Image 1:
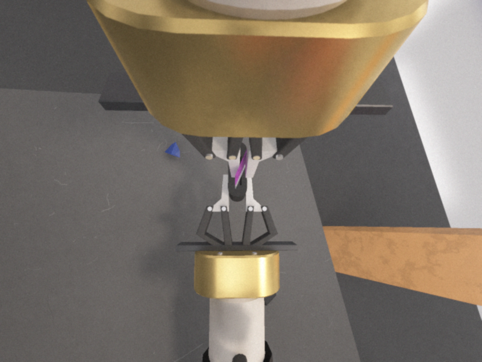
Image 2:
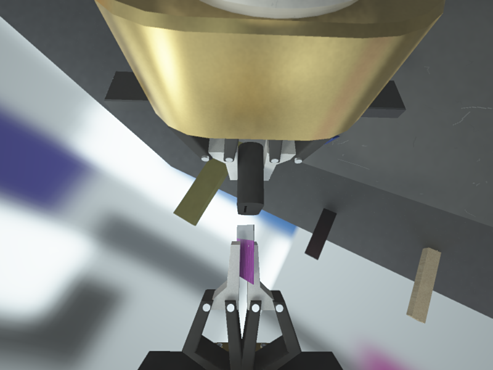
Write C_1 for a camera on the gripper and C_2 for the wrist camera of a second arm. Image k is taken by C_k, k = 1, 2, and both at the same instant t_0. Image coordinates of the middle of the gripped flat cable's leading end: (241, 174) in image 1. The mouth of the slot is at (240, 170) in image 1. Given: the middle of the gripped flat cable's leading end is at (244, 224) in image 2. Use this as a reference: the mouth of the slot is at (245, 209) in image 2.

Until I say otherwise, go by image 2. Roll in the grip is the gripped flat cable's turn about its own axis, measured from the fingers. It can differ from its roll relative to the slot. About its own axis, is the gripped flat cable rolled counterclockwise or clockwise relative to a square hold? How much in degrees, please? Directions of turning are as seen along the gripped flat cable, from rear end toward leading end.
clockwise, 23°
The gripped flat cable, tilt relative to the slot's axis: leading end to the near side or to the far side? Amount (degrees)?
near side, 4°
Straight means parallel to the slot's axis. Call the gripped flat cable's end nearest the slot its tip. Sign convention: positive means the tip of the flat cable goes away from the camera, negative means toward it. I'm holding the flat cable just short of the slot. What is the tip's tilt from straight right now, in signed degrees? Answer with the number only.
-4
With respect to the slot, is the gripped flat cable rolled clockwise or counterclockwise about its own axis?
clockwise
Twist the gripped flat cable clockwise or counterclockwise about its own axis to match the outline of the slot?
counterclockwise
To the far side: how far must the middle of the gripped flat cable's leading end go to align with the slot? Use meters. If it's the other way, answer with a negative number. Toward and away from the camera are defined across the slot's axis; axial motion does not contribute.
0.0069
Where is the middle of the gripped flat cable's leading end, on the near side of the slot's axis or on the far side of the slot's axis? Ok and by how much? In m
near side, 0.0069 m
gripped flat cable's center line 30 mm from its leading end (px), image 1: (242, 161)
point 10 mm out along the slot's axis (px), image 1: (240, 167)
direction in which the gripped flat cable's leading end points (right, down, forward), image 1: [-0.03, 0.29, 0.96]
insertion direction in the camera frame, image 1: [-0.03, 0.22, 0.98]
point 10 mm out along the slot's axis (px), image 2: (245, 222)
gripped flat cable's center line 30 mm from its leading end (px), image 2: (243, 269)
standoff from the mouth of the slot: 0.0120 m
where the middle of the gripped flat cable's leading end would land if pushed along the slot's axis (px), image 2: (245, 208)
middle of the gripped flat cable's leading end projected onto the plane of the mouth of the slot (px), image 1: (241, 177)
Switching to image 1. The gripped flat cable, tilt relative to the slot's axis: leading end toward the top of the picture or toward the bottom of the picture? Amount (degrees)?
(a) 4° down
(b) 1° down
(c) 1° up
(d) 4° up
a
